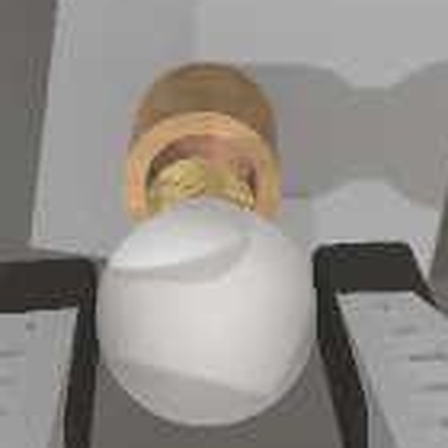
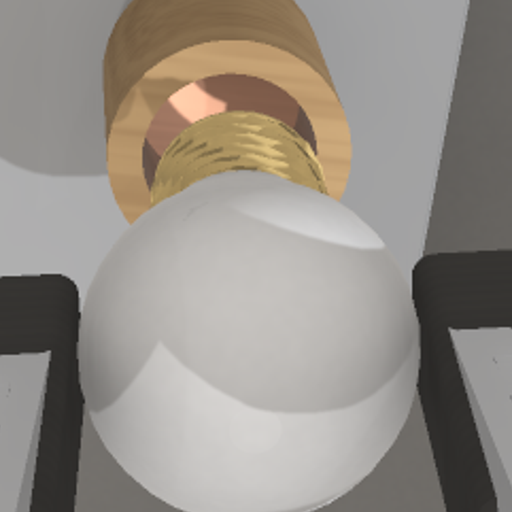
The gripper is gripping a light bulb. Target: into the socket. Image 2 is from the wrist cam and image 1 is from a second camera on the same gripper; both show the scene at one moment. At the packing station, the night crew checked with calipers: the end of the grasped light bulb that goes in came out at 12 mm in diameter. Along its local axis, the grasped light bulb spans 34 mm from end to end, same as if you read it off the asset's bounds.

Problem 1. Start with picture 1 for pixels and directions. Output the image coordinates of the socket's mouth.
(201, 187)
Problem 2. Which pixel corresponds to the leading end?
(199, 208)
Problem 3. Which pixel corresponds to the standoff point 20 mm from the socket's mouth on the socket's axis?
(197, 262)
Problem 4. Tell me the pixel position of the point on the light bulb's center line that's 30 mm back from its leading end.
(209, 341)
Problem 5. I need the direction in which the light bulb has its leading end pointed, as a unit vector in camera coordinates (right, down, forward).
[-0.07, -0.32, 0.95]
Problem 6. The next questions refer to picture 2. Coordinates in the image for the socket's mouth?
(230, 156)
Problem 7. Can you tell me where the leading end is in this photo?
(237, 188)
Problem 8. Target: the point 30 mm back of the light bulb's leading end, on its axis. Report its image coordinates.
(252, 391)
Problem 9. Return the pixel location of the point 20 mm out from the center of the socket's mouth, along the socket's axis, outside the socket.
(253, 270)
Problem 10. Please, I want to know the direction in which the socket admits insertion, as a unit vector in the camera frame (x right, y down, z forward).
[-0.12, -0.31, 0.94]
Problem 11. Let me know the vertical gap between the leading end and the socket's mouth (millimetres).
6 mm
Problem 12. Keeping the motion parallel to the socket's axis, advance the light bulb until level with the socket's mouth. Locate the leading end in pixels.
(231, 156)
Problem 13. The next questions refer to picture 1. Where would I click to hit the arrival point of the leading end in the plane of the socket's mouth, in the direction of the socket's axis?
(200, 187)
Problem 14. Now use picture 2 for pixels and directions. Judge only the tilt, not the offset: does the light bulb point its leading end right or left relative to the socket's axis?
right
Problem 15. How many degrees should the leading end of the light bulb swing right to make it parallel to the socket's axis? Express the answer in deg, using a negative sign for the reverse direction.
-3
